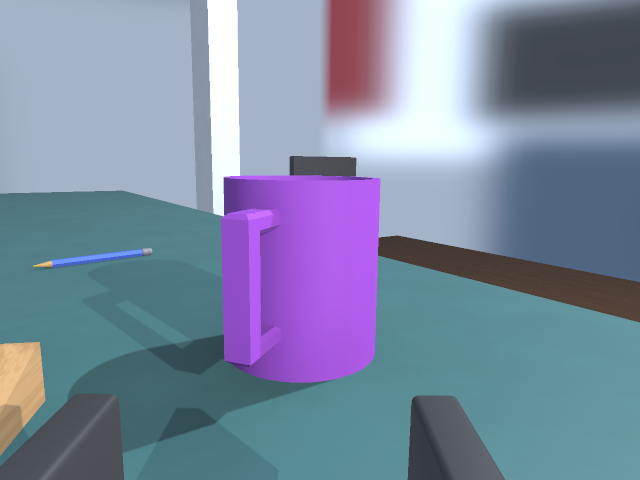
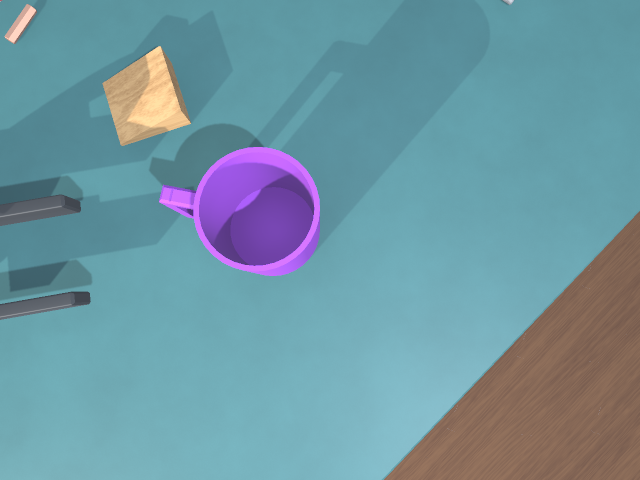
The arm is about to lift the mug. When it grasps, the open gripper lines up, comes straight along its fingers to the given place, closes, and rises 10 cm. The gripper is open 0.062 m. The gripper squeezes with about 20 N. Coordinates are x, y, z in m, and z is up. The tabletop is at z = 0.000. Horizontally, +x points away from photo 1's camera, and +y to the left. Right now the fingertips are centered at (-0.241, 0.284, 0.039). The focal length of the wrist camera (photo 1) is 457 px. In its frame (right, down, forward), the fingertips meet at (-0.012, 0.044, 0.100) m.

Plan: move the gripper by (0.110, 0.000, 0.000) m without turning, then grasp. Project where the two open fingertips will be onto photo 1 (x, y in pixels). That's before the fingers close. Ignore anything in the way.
(227, 294) and (362, 295)

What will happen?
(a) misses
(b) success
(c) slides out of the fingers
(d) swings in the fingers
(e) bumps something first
b

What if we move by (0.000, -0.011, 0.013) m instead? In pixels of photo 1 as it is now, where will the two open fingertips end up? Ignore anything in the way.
(172, 384) and (461, 385)
